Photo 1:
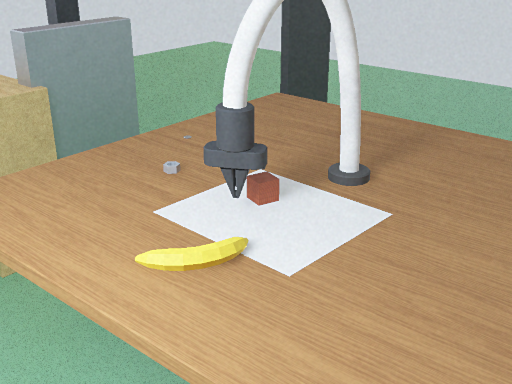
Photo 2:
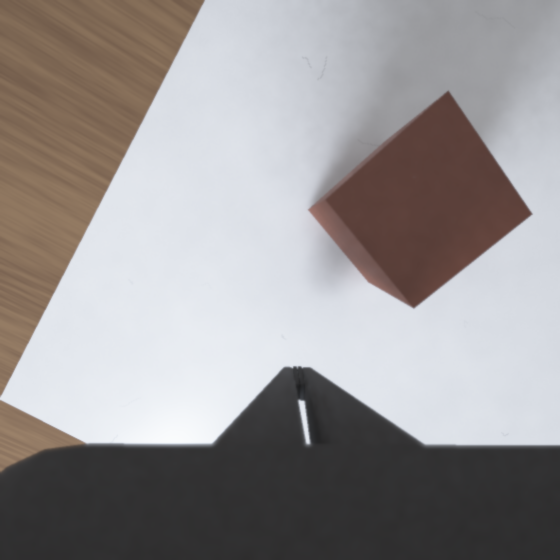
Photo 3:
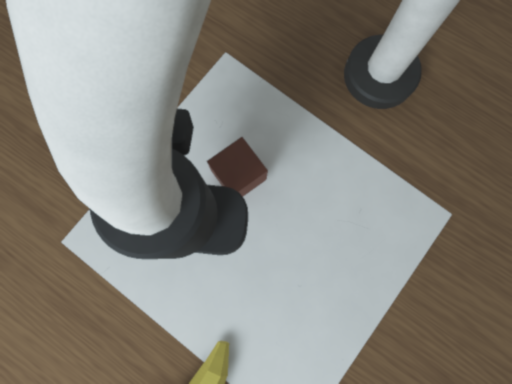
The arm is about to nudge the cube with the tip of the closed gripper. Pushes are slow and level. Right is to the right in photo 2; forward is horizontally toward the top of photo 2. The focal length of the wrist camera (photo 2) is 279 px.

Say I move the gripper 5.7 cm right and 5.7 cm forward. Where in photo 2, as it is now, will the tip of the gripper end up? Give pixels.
[447, 234]

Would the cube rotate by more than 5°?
Yes
